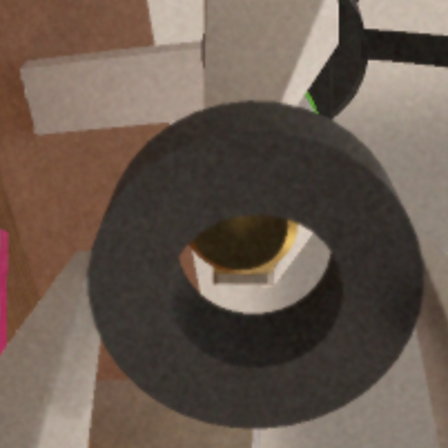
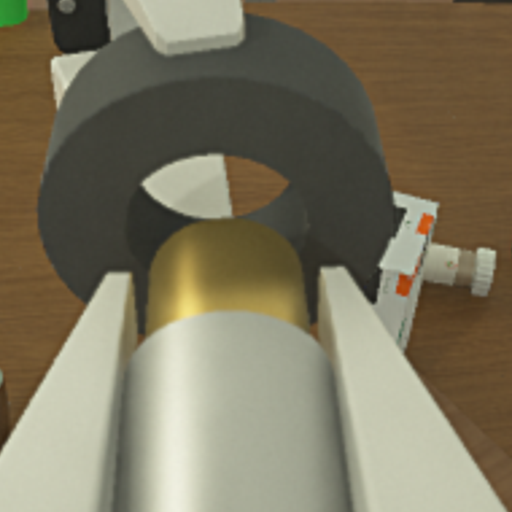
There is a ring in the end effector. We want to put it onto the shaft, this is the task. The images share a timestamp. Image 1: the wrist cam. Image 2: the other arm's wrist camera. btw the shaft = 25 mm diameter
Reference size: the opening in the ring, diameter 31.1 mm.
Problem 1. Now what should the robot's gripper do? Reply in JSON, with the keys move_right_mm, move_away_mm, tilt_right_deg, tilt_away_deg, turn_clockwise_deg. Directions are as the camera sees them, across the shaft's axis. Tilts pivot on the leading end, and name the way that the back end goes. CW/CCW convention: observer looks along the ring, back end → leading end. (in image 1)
{"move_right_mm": -4.3, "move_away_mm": -0.4, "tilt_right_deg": -6, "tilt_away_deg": 2, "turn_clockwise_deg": 0}
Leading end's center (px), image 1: (254, 246)
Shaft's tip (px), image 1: (238, 225)
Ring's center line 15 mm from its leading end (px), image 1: (255, 280)
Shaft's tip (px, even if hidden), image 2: (226, 272)
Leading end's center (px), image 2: (215, 228)
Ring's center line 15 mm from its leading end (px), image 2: (215, 173)
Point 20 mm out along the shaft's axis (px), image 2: (224, 205)
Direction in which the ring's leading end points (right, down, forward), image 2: [0.01, 0.67, -0.74]
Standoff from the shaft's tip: 6.9 mm
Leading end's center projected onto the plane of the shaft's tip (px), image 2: (216, 253)
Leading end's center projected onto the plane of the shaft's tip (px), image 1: (257, 232)
